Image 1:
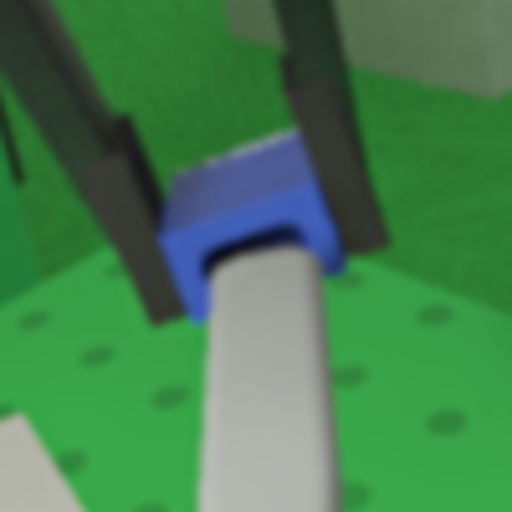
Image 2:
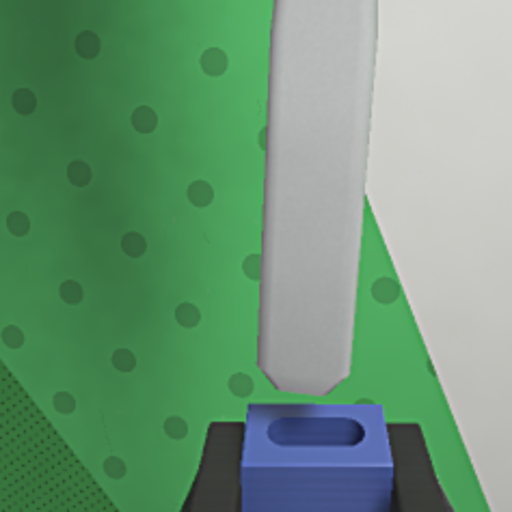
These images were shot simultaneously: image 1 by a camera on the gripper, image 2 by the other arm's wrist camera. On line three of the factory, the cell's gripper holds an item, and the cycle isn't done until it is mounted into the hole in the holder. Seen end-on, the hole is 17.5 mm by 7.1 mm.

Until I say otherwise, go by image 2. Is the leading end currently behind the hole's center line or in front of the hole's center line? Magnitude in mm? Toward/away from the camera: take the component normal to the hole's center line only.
1.9 mm in front

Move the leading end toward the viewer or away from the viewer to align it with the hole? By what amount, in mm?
1.9 mm away

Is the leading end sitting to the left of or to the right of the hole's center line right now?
left

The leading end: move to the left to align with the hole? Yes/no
no

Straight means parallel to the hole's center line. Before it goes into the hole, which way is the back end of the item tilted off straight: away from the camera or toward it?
The back end is tilted 7° away from the camera.

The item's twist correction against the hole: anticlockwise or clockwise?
The twist correction is anticlockwise.

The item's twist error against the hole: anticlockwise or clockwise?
The twist error is clockwise.

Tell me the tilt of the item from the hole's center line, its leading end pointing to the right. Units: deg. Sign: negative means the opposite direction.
-3

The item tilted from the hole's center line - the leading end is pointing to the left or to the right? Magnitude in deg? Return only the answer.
3° left
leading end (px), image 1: [267, 262]
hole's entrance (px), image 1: [254, 255]
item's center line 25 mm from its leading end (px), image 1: [268, 347]
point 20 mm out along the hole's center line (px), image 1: [254, 300]
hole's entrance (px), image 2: [316, 431]
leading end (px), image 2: [301, 388]
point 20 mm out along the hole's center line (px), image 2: [318, 337]
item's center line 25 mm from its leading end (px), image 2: [310, 249]
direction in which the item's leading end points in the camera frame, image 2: [-0.05, 0.97, 0.24]
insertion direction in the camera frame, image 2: [-0.01, 0.93, 0.36]
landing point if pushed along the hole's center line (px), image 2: [301, 439]
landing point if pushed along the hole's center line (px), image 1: [266, 239]

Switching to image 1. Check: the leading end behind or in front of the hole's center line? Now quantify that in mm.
2.6 mm in front

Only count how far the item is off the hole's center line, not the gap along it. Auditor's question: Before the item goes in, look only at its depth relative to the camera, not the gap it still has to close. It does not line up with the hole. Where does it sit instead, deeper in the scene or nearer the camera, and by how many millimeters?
Nearer the camera, 2.6 mm
